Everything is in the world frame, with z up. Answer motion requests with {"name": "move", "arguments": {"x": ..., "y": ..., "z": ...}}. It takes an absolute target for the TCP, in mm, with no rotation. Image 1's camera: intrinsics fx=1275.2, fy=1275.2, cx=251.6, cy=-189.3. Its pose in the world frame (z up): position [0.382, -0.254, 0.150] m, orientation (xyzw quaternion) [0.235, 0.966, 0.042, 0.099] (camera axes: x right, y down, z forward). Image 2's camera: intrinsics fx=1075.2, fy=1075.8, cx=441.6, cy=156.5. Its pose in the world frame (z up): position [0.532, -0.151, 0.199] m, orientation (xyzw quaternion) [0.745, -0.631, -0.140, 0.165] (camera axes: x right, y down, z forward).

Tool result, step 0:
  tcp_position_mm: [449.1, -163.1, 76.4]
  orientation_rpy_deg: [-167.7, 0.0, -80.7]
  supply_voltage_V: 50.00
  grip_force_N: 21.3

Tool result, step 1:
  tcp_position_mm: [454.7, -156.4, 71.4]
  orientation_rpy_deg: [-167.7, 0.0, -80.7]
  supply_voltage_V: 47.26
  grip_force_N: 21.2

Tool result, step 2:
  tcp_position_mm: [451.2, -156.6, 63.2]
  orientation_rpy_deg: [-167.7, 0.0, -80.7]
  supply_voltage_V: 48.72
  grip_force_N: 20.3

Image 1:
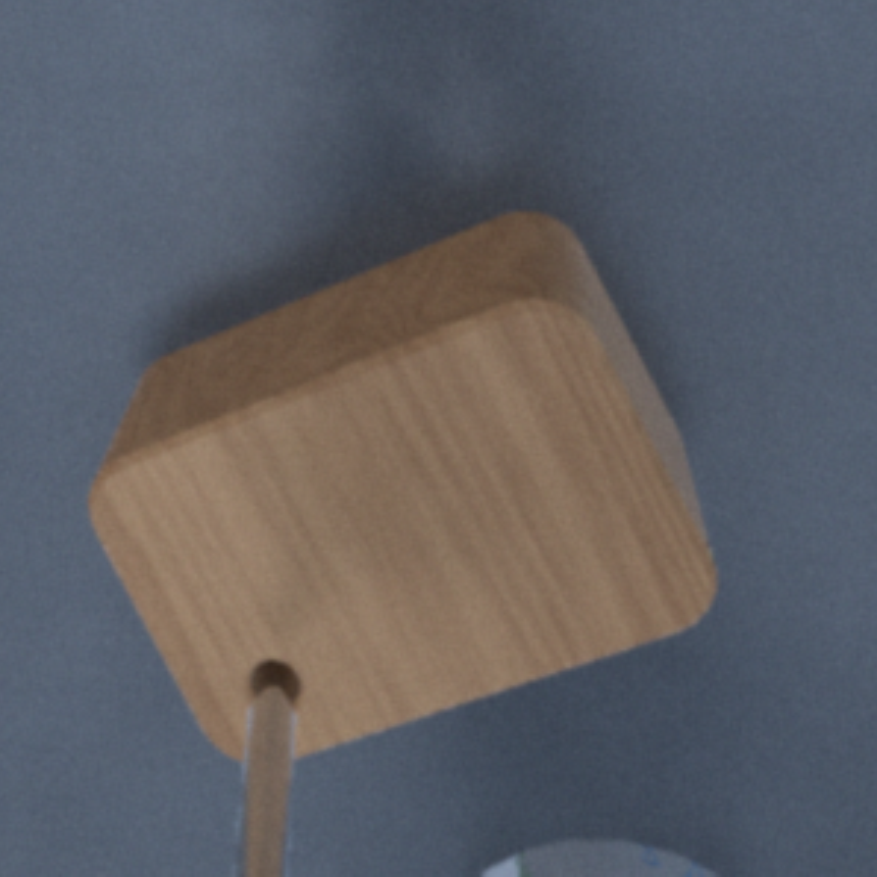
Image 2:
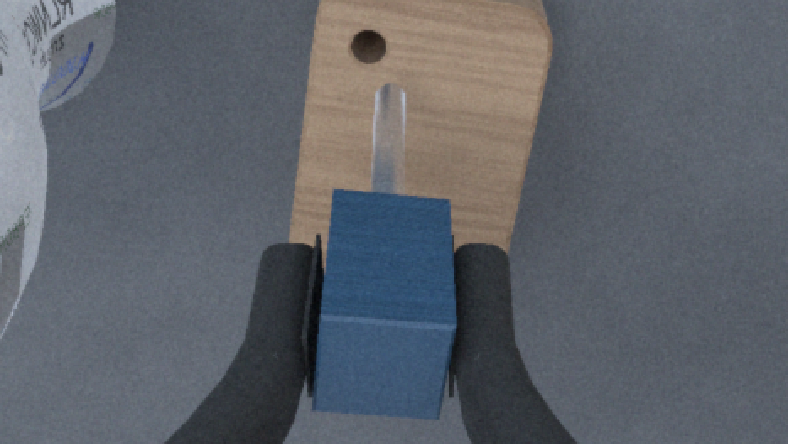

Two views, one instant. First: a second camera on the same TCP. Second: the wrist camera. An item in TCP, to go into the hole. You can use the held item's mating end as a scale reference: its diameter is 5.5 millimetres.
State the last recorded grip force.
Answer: 20.3 N
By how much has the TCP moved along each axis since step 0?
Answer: [2.1, 6.5, -13.2]
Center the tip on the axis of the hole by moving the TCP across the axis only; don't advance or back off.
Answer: {"name": "move", "arguments": {"x": 455.3, "y": -151.4, "z": 63.2}}
